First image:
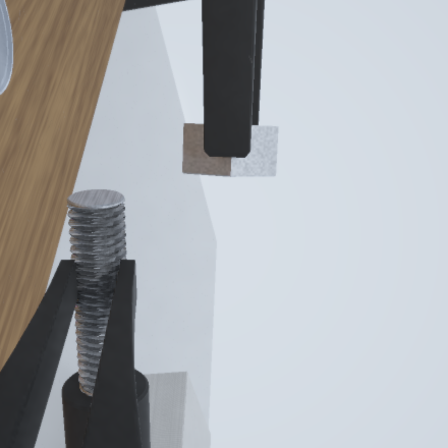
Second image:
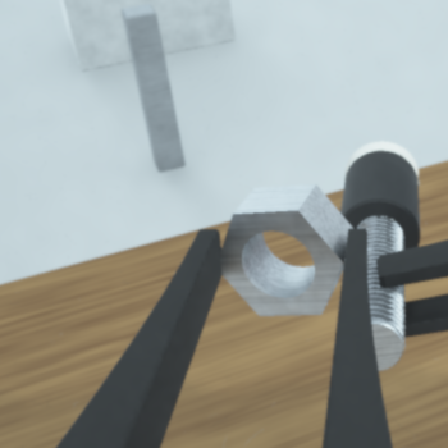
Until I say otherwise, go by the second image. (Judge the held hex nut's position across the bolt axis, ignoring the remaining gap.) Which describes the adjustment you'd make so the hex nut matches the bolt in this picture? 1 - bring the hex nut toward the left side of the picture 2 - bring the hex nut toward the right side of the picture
2
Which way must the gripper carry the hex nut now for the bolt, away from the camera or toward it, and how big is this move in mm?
Away from the camera, 23 mm.
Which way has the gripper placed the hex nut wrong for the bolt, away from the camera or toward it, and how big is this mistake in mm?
Toward the camera, 23 mm.
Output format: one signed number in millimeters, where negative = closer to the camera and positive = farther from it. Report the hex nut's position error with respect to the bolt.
-23
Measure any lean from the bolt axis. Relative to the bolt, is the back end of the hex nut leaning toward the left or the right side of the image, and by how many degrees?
Toward the left side, 11 degrees
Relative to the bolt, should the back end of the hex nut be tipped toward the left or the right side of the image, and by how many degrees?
Toward the right side, 11 degrees
